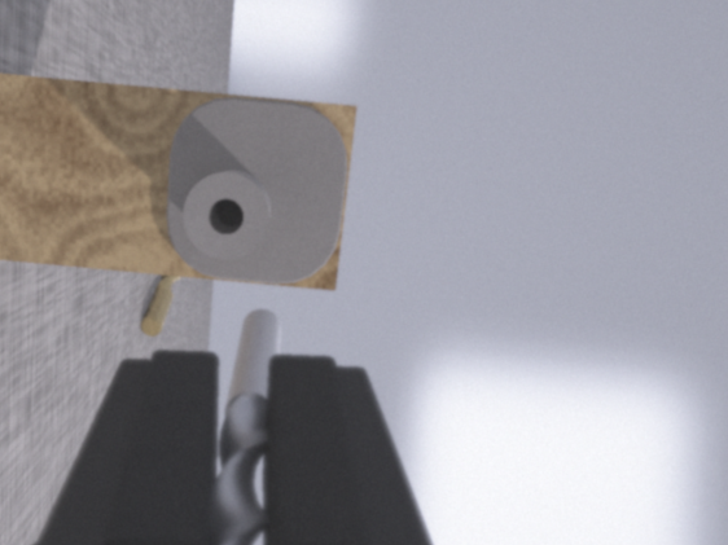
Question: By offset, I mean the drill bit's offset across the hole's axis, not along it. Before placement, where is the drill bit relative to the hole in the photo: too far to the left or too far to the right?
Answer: It's too far to the right.
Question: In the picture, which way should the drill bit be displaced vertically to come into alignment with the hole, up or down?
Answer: Up
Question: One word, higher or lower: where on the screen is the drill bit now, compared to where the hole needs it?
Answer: lower
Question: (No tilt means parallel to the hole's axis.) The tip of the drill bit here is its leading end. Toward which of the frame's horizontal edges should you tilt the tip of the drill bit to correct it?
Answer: Toward the bottom edge
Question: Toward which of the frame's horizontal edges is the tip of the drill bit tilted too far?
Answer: Toward the top edge
